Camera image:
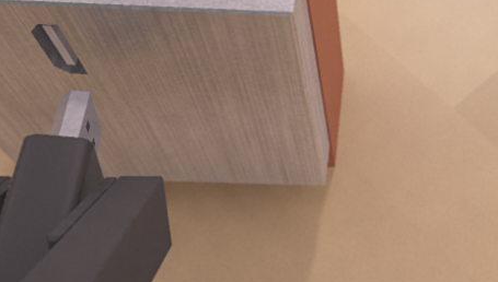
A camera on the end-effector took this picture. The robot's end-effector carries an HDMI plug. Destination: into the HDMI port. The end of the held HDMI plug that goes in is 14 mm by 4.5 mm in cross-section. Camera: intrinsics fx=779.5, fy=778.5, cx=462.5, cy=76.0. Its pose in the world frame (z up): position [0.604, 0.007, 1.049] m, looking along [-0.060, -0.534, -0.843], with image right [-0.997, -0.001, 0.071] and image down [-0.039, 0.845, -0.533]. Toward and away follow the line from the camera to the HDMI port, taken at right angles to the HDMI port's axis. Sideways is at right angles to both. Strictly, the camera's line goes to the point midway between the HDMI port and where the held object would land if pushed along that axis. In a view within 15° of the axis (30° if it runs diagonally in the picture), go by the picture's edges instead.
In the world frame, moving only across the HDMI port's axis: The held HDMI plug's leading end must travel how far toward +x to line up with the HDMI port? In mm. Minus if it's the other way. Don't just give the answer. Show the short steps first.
Move to the right ≈ -6.0 mm, along [-0.89, 0.00, -0.45]
Move further from the camera ≈ -2.3 mm, along [0.45, 0.00, -0.89]
x: -6.0 × -0.89 + -2.3 × 0.45 = 4.3 mm
=> +4.3
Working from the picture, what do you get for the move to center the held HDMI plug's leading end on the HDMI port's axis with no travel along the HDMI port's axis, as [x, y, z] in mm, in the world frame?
[4.4, 0.0, 4.7]
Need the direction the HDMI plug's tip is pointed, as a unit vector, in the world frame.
[0.03, -1.00, 0.00]
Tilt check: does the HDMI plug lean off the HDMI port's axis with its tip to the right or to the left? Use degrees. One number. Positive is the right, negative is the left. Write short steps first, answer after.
Tip at [81, 110]
20 mm back along its center line: [50, 227]
If it were straight, that would be at [46, 227]
The difference has a component of 3.9 px to the right
At about 7.42 px/mm, that's 3.9 / 7.42 = 0.5 mm
Its tail end leans asin(0.5 / 20) = 1° that way, so its tip points to the left
=> -1
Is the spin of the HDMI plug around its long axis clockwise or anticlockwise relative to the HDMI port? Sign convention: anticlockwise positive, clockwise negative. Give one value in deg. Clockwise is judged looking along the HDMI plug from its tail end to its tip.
-10
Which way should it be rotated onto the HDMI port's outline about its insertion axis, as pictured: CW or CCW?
CCW
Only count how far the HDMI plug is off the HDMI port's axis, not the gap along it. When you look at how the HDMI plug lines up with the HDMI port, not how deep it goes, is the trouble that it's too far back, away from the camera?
Yes
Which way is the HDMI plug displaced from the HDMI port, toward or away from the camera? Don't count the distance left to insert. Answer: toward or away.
away
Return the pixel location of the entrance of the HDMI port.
[58, 50]
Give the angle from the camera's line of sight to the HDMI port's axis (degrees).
60
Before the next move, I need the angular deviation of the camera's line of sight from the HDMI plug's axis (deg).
63
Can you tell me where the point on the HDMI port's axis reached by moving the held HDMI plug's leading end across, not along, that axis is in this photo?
[43, 95]
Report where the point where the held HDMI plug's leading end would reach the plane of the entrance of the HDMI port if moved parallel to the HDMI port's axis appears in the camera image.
[95, 66]
